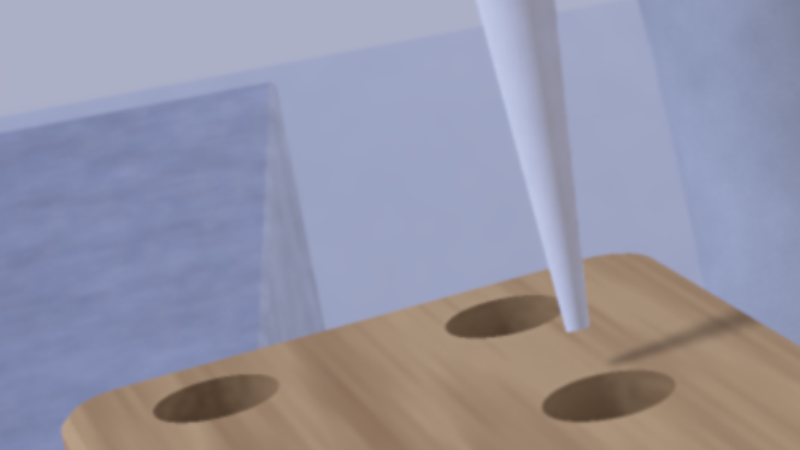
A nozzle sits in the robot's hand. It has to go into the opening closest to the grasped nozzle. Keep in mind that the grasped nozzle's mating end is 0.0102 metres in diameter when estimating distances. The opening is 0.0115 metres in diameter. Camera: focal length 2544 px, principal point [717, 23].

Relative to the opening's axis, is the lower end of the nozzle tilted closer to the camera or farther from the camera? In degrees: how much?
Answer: closer, 13°
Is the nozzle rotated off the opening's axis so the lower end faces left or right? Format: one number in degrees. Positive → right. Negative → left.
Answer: 1
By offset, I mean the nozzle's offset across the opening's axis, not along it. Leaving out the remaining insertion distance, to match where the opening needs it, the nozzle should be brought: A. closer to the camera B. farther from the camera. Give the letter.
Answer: A
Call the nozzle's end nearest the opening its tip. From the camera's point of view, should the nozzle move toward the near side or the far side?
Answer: Toward the near side.
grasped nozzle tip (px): [577, 329]
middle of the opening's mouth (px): [608, 395]
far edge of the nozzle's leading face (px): [577, 328]
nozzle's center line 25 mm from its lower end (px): [525, 47]
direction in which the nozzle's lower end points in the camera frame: [0.18, 0.98, -0.01]
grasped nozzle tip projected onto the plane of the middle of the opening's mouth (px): [585, 369]
